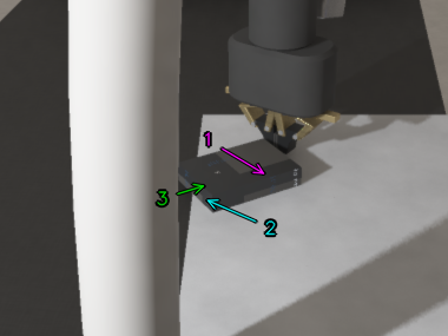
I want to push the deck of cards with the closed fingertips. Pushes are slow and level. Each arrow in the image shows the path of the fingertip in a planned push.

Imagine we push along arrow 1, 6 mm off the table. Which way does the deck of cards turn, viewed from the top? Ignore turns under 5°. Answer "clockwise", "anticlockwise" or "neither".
clockwise
